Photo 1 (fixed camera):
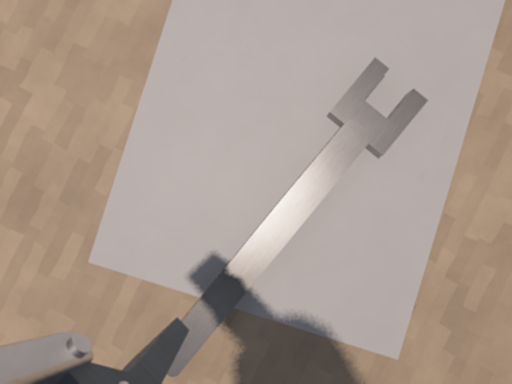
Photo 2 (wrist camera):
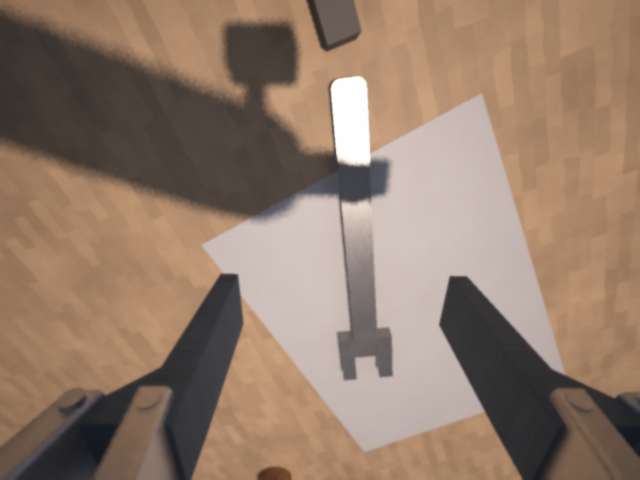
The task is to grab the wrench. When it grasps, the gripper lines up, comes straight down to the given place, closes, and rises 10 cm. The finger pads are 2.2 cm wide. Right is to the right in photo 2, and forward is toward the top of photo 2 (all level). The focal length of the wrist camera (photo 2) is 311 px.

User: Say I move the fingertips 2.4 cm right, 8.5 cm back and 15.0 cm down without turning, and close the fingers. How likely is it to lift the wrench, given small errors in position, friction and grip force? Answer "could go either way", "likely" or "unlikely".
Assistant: could go either way
